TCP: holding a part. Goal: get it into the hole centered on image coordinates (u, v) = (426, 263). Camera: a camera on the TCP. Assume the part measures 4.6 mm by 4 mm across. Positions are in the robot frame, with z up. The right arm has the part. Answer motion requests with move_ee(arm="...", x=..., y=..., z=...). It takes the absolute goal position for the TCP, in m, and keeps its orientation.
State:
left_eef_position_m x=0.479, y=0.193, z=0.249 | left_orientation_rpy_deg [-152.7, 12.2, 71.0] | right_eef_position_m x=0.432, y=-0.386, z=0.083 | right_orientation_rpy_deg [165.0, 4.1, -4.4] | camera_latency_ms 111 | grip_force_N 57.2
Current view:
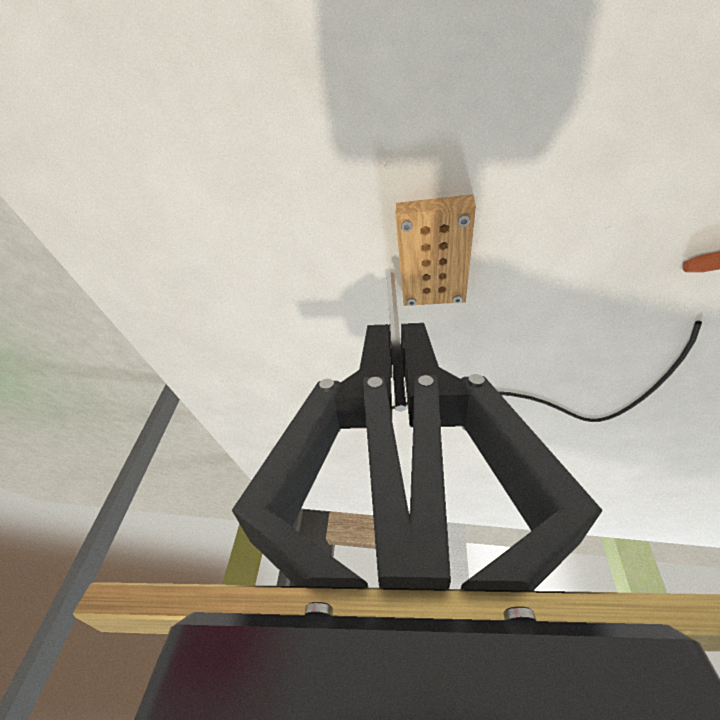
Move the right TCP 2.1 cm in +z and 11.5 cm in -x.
move_ee(arm="right", x=0.317, y=-0.386, z=0.104)
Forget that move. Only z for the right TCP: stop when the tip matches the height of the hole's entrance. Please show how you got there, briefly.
Now at x=0.432, y=-0.386, z=0.083
Move by x=0.000, y=0.000, z=-0.020
x: 0.432 + 0.000 = 0.432
y: -0.386 + 0.000 = -0.386
z: 0.083 - 0.020 = 0.063
Answer: move_ee(arm="right", x=0.432, y=-0.386, z=0.063)
